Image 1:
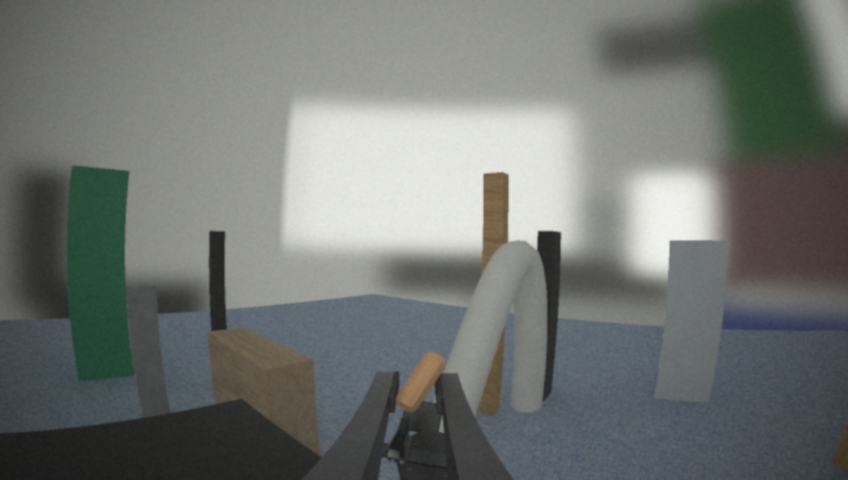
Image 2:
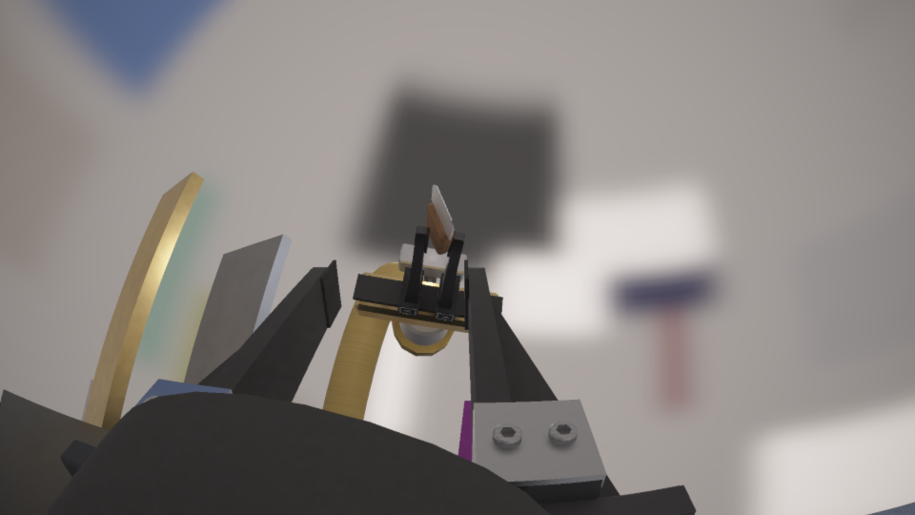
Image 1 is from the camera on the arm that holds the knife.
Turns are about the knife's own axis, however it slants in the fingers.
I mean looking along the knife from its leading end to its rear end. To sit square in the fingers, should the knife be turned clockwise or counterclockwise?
clockwise

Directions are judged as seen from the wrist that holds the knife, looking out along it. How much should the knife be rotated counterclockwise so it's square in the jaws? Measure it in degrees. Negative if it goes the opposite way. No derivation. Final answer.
32

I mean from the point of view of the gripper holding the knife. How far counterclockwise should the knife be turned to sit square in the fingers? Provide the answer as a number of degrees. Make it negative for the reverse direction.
32

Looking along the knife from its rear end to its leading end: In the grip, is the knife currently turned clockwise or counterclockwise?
clockwise

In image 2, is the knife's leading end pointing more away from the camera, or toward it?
toward
